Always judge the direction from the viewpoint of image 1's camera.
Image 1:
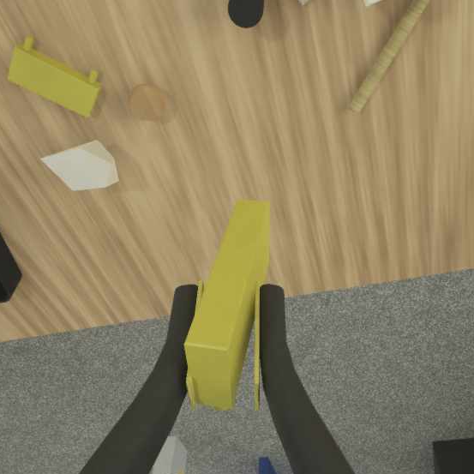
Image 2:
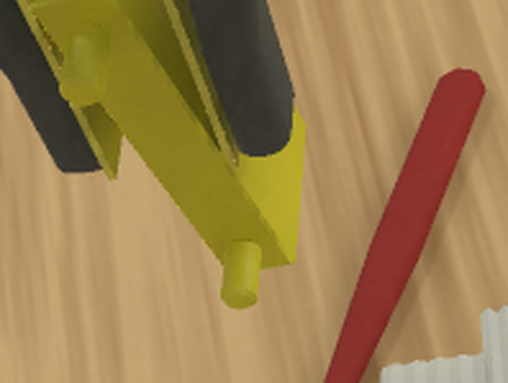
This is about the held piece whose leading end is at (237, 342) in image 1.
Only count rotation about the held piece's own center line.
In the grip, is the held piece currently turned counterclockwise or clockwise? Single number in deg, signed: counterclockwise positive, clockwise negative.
-10

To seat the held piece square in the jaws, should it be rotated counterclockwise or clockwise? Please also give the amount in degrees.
counterclockwise, 10 degrees
